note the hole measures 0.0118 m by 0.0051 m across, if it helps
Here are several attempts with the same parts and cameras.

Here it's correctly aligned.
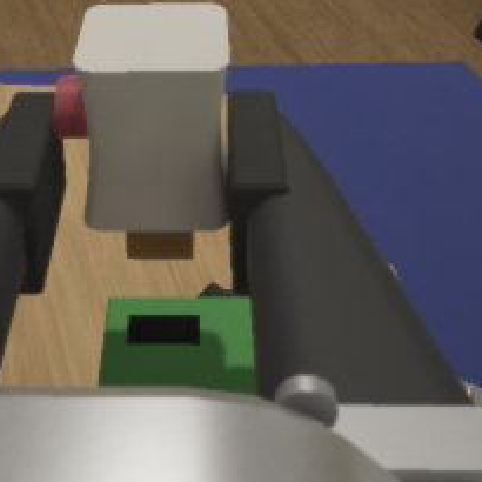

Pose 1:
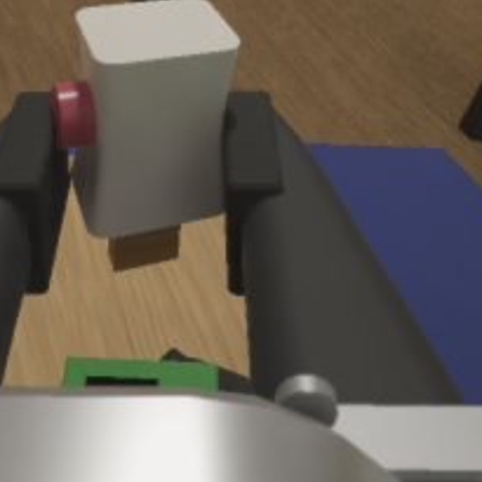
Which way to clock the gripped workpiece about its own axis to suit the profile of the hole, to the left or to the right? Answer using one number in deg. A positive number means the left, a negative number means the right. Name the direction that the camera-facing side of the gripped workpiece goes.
21

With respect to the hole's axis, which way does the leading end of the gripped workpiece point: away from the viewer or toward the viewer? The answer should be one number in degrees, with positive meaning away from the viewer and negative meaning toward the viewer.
0

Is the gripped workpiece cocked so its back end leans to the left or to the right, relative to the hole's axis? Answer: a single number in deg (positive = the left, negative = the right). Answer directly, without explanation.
-2

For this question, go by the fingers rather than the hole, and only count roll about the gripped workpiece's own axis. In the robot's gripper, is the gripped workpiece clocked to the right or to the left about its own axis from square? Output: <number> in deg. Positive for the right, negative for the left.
21

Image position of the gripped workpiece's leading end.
(142, 257)

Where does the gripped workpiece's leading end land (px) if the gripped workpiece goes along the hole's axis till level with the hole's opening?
(139, 391)

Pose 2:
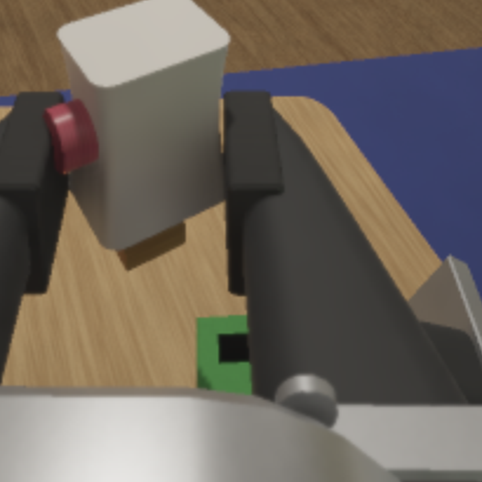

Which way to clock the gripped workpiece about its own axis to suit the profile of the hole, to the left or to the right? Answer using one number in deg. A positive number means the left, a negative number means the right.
31

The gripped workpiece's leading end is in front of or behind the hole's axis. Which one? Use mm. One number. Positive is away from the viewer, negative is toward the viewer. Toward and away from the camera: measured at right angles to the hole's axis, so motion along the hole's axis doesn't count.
-1.3

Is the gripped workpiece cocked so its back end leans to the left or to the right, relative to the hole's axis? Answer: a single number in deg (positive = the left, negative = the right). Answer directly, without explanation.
-5

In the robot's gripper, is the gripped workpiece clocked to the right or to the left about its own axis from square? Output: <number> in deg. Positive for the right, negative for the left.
31

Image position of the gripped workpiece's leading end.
(151, 249)

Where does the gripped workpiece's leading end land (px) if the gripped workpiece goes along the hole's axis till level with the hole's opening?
(168, 368)

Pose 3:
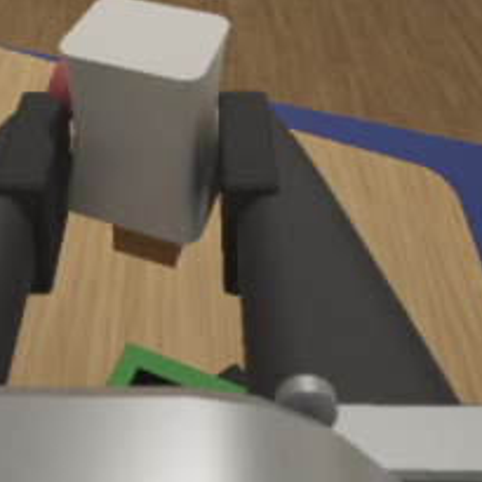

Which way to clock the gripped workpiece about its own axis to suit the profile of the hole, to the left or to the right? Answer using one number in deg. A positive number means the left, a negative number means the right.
4

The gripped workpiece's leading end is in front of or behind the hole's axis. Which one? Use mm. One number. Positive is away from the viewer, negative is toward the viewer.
0.9

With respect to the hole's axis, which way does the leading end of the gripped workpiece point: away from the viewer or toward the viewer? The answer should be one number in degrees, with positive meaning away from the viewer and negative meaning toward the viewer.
1

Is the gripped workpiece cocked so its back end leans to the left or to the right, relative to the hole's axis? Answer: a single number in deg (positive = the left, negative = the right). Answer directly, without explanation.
-1

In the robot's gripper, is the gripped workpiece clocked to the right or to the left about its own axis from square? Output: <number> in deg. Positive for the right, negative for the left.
-18

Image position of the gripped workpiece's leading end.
(147, 250)

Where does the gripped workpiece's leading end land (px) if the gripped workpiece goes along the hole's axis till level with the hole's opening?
(151, 389)

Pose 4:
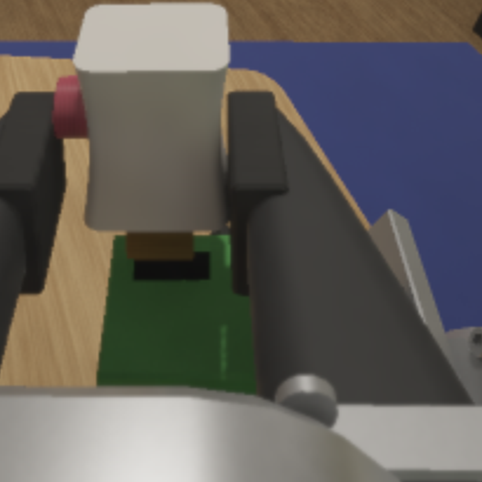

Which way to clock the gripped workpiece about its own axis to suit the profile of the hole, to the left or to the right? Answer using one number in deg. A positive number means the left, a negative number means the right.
0

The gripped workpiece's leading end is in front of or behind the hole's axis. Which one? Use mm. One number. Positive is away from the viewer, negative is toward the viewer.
1.8

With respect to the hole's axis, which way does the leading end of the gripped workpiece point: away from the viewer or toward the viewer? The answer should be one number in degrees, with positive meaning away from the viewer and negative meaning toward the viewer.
0

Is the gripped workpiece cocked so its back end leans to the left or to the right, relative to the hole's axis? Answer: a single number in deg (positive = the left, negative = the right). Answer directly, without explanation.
0

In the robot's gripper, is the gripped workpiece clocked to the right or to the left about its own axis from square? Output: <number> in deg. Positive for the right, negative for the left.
0

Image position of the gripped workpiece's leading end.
(160, 249)

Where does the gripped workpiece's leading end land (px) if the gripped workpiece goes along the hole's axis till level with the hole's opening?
(161, 256)

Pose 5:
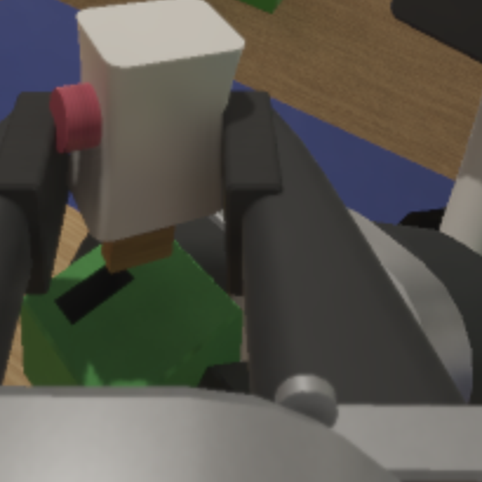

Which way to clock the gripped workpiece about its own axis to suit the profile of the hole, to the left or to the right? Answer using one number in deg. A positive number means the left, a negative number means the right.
-16

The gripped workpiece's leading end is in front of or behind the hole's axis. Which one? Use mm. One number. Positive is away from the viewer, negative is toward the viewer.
0.5

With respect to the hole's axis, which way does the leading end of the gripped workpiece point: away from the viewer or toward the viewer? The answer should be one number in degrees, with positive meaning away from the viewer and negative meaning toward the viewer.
-7

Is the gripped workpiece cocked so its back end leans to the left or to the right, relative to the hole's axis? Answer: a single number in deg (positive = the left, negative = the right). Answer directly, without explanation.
-5

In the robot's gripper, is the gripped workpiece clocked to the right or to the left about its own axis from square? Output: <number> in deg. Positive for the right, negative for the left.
27

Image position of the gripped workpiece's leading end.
(136, 256)

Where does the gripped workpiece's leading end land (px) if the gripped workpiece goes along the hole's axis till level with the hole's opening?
(136, 284)

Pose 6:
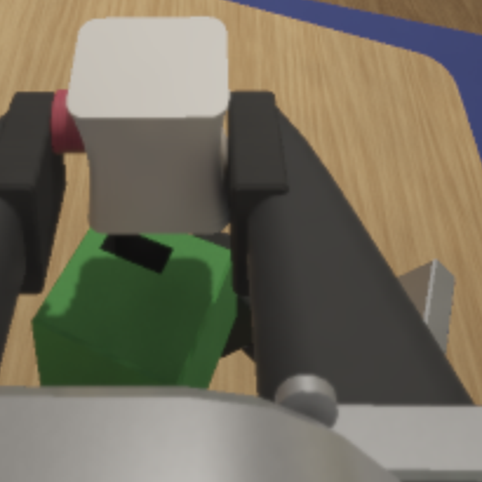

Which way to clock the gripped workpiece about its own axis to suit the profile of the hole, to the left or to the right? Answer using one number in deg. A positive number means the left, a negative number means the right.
23

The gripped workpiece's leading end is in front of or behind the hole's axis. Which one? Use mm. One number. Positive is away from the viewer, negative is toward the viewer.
-2.7

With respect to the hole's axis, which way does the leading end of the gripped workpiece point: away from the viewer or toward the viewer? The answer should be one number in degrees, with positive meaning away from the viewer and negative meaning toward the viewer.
9

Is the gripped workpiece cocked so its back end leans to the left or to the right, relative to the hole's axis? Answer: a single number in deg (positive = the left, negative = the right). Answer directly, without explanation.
2

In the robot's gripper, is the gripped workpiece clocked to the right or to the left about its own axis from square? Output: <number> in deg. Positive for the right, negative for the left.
0

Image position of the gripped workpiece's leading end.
(164, 223)

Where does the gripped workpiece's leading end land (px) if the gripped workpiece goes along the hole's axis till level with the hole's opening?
(166, 260)

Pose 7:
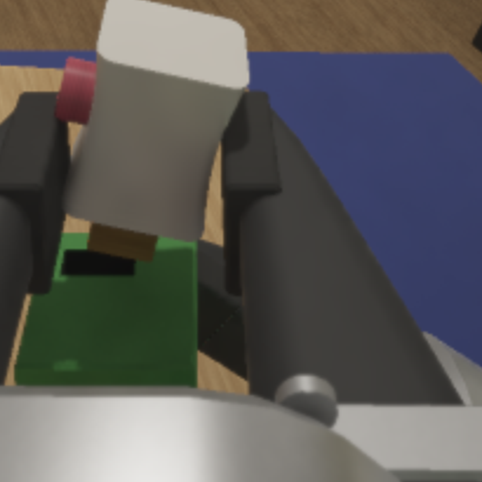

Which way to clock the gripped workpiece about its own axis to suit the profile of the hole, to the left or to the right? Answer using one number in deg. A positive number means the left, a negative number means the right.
0

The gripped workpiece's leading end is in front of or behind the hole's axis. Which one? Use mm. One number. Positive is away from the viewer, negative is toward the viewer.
-1.7

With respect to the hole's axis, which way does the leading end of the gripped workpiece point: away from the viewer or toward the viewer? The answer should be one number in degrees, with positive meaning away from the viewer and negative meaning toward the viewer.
3

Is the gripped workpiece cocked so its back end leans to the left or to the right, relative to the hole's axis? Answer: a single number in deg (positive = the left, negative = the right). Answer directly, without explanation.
-14

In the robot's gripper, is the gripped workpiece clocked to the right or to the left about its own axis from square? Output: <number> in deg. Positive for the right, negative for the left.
0

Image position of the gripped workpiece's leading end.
(119, 246)

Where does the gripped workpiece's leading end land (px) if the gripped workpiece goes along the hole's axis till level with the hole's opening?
(120, 268)
